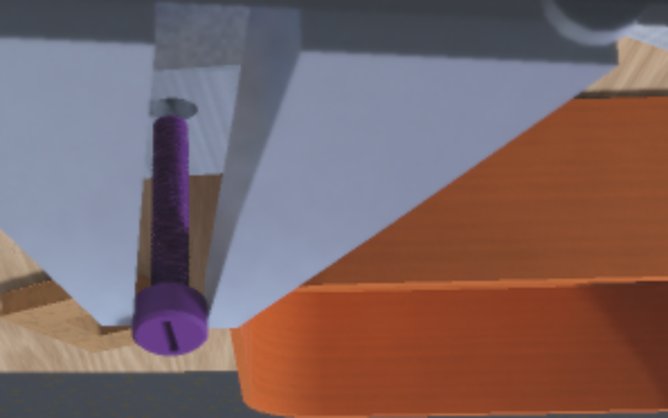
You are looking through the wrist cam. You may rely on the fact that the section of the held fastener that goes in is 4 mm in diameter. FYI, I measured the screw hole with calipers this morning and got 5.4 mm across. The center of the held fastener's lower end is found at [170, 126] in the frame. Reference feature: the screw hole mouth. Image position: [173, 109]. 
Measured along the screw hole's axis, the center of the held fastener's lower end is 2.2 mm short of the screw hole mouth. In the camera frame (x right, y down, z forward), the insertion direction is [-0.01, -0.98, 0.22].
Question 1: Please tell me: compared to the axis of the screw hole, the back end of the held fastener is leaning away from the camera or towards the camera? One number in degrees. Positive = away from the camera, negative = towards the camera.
-18
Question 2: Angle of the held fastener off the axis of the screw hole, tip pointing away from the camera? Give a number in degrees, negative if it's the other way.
18
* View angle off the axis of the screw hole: 63°
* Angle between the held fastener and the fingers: 72°
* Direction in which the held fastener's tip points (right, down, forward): [-0.03, -0.86, 0.50]
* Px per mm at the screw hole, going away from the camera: 4.3
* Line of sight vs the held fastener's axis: 46°
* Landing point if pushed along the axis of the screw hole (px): [170, 107]
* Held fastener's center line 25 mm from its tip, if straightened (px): [169, 345]
